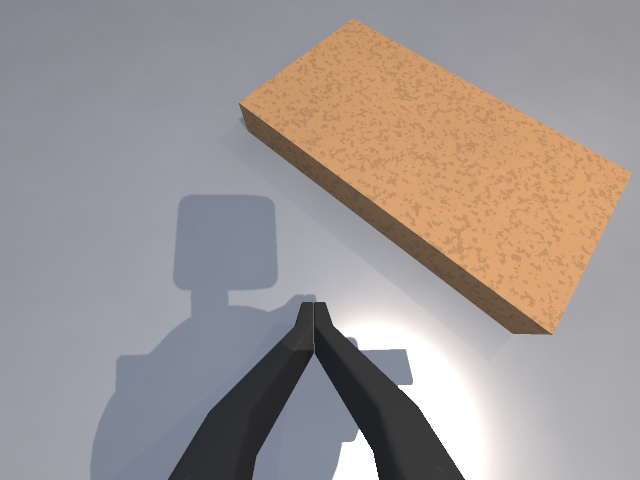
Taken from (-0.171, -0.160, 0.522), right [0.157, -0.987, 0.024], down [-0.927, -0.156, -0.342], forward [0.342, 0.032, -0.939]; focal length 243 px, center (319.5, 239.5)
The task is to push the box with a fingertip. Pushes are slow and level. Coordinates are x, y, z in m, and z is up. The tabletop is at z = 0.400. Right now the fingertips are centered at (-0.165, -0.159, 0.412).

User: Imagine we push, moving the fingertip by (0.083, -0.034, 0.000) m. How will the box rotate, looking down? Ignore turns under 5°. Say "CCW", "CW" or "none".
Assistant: none

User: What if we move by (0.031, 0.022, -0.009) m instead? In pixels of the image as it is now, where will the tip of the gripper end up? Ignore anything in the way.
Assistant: (281, 246)
